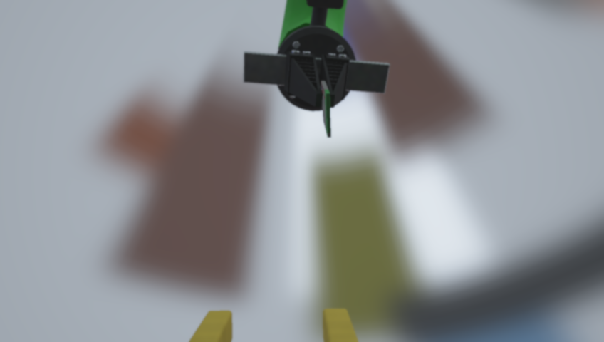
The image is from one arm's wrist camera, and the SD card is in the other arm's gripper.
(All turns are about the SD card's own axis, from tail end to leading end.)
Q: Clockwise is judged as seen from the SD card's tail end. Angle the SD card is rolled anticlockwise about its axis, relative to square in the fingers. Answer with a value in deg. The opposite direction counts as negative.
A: -9
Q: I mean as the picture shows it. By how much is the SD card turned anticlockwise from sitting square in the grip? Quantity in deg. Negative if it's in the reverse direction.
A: 9
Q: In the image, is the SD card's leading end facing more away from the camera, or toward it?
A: Toward
